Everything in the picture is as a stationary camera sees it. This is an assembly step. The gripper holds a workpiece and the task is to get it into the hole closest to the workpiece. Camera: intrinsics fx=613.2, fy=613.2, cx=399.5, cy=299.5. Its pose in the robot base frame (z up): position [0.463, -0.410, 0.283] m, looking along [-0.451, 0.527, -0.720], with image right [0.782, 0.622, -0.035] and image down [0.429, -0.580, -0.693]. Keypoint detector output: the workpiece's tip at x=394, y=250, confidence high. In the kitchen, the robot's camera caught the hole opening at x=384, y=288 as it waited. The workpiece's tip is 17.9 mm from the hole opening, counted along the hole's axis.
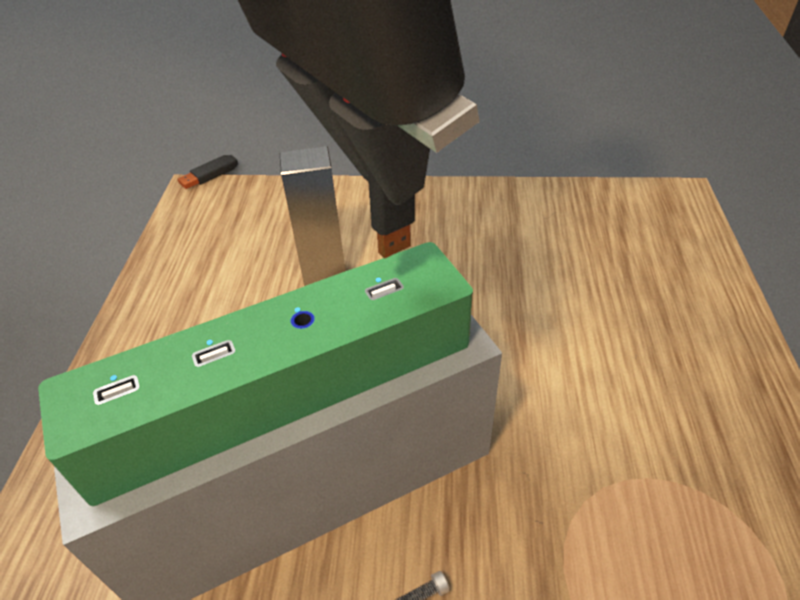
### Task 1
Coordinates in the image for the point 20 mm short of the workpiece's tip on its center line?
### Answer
x=392, y=205

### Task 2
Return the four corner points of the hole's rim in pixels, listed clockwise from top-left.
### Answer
x=366, y=290, x=396, y=279, x=401, y=287, x=372, y=298

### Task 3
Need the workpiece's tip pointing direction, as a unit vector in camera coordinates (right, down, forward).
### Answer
[0.02, 0.71, 0.70]

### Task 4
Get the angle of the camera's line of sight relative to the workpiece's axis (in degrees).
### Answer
50°

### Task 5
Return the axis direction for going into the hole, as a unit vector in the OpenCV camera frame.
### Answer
[0.04, 0.69, 0.72]

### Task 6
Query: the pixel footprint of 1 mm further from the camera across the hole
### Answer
1.8

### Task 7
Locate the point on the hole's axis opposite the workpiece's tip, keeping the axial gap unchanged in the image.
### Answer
x=381, y=254

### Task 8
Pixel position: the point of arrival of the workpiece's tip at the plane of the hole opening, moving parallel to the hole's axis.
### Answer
x=396, y=284

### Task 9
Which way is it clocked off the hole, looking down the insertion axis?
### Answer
Counterclockwise

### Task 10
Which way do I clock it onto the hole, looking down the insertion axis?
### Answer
Clockwise

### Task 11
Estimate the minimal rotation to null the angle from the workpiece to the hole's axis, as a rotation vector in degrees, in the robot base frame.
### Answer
[2, 0, 0]

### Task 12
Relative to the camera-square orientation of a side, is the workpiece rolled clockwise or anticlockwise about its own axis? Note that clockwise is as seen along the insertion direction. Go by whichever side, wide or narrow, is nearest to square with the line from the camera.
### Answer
anticlockwise

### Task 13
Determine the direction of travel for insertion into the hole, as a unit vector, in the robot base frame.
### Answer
[0.00, 0.00, -1.00]

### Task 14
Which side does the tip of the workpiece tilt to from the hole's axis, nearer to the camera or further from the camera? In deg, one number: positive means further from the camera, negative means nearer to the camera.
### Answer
-2

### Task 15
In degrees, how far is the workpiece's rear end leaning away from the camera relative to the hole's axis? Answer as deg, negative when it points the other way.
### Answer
2

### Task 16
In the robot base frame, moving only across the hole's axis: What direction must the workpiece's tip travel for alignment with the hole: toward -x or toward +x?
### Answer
-x

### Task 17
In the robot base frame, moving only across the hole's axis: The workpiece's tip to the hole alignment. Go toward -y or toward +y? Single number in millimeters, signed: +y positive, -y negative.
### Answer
-4.7

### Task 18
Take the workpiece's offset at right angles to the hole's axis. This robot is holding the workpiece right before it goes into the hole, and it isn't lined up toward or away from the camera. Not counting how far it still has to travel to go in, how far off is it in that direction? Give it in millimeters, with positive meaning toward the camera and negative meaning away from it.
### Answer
-2.0 mm

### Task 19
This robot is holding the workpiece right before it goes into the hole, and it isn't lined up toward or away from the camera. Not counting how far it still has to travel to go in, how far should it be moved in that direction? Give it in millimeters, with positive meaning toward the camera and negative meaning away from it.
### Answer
+2.0 mm

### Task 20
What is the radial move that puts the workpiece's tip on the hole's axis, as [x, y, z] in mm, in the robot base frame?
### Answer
[-2.2, -4.7, 0.0]

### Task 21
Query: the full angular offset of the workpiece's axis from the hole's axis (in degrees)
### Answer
2°
